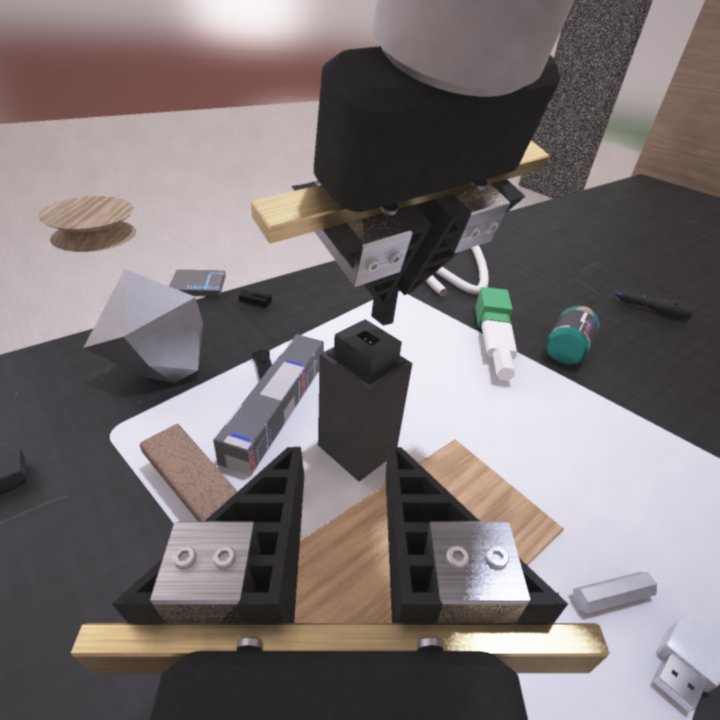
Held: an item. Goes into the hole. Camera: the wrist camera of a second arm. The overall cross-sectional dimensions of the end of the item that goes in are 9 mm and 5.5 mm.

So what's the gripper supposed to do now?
Swing the item's rear end 6° toward the camera, pivoting on its leading end. Roll it 12° counterclockwise, as seen from its rear end. Shift the item 4.9 mm left and 0.6 mm away from the camera. Then slide it straight in.
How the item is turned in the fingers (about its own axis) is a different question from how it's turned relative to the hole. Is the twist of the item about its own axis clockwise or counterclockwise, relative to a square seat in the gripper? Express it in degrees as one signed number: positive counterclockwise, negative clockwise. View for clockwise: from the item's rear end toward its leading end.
+1
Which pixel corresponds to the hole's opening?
(368, 337)
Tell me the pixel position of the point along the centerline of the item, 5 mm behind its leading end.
(383, 309)
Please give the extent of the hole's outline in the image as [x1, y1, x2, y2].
[355, 329, 381, 345]
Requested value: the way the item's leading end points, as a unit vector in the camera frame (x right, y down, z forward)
[-0.10, 0.84, 0.54]
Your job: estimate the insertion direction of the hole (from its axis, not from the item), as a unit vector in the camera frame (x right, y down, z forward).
[-0.06, 0.78, 0.62]
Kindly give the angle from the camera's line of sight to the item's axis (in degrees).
63°
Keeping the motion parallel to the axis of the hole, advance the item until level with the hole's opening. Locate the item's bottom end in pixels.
(379, 339)
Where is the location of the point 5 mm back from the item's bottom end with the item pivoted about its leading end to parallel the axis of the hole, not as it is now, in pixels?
(383, 309)
